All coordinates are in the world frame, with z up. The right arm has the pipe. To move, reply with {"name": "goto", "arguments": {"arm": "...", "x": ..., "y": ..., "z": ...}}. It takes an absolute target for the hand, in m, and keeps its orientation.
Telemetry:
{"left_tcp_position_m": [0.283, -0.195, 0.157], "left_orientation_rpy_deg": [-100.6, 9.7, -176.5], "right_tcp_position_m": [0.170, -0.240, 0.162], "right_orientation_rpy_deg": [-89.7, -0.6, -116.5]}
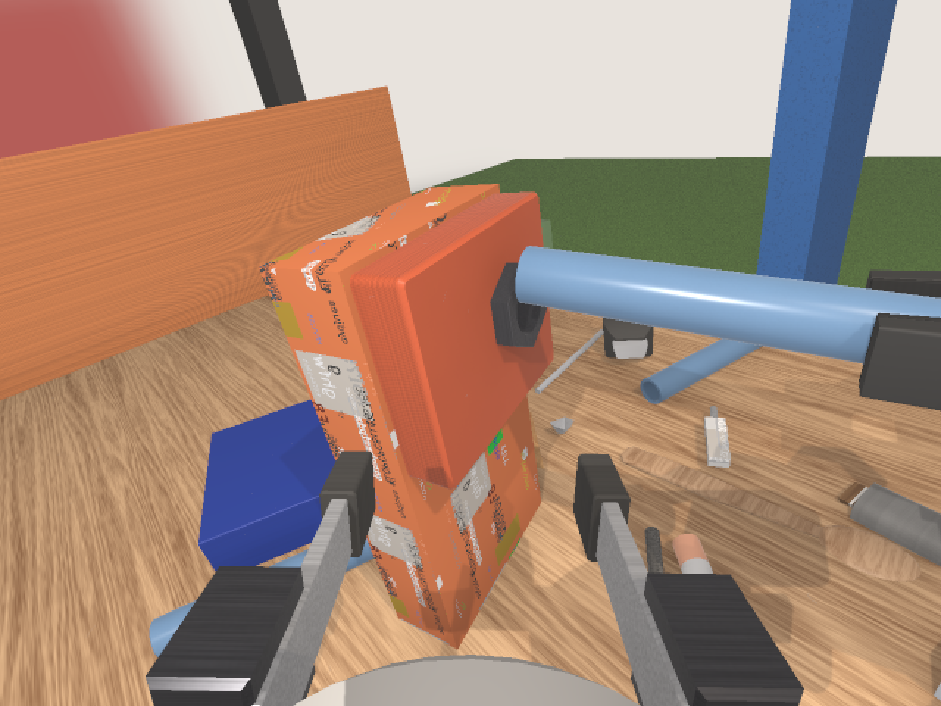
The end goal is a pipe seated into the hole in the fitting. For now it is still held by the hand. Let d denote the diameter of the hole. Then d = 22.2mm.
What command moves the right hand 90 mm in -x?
{"name": "goto", "arguments": {"arm": "right", "x": 0.080, "y": -0.240, "z": 0.162}}
